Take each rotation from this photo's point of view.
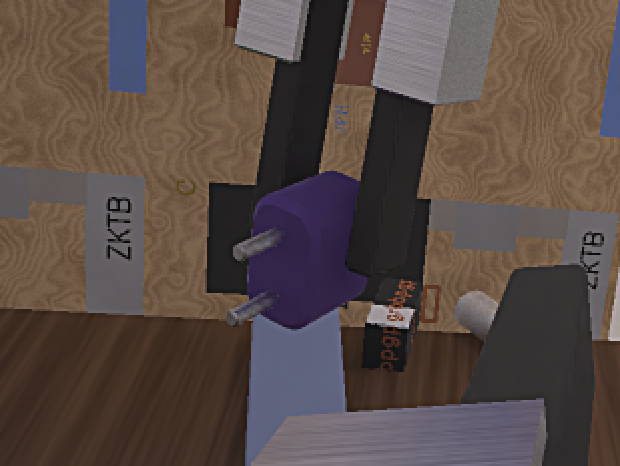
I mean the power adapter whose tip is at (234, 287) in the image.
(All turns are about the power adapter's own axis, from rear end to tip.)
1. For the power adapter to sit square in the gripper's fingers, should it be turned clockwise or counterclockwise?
counterclockwise
